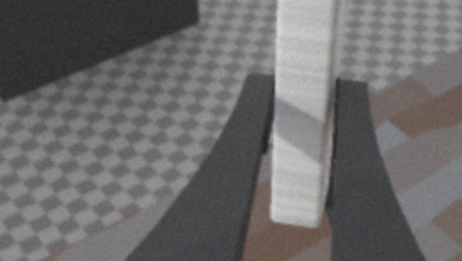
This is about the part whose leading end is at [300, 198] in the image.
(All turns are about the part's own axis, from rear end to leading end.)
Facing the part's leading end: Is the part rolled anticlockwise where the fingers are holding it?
yes

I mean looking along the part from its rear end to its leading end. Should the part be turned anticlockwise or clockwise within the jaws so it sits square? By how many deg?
anticlockwise, 6°

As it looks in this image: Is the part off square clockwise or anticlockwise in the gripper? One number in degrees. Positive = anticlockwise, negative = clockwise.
-6

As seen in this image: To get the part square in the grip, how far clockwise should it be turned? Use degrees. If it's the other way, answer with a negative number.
-6

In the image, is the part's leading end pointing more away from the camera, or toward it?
away
